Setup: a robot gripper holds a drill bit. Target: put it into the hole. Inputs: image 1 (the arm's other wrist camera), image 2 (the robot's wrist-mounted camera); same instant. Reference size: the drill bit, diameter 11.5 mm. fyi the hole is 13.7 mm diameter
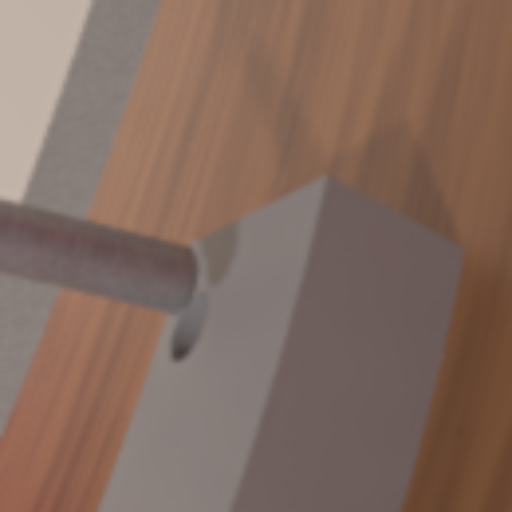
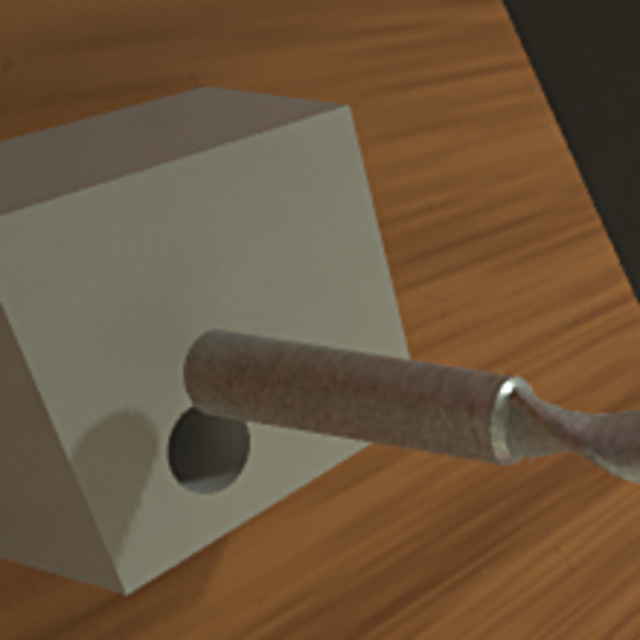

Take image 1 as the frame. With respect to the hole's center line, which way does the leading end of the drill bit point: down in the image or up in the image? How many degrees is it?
up, 9°

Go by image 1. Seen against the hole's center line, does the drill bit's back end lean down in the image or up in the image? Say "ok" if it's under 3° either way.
down

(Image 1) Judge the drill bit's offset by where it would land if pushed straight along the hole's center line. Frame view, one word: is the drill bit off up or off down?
up

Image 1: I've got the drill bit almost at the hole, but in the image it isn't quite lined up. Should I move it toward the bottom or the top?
bottom

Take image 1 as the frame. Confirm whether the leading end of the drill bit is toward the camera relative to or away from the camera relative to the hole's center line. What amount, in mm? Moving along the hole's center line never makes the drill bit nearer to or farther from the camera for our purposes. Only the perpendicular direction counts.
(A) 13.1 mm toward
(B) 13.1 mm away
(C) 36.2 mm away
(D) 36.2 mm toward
A

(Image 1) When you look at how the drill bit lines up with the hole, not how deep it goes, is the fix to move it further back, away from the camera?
Yes
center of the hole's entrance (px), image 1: (189, 326)
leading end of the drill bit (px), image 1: (187, 282)
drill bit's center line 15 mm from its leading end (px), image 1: (102, 261)
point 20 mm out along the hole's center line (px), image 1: (92, 283)
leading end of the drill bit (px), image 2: (208, 371)
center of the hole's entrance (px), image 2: (210, 447)
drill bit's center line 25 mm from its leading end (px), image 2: (379, 399)
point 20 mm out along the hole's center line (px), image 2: (320, 474)
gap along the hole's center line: 8.4 mm
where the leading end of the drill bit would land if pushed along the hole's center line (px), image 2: (161, 360)
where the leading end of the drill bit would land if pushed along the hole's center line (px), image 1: (229, 301)
